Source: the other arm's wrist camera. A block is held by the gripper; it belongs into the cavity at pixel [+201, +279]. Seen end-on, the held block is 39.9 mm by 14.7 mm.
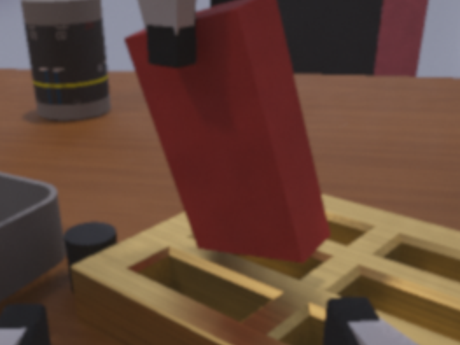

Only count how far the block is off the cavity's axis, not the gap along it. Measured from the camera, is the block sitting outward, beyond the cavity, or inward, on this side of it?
Outward
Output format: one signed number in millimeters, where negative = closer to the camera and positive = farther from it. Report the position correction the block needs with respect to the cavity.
-9.9
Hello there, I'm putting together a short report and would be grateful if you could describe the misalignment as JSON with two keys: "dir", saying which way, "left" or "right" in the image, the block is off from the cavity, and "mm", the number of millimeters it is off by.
{"dir": "right", "mm": 17.6}
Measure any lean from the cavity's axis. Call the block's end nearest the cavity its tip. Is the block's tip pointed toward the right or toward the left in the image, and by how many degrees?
Toward the right, 16.6°
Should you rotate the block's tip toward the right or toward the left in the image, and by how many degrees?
Toward the left, 16.6°
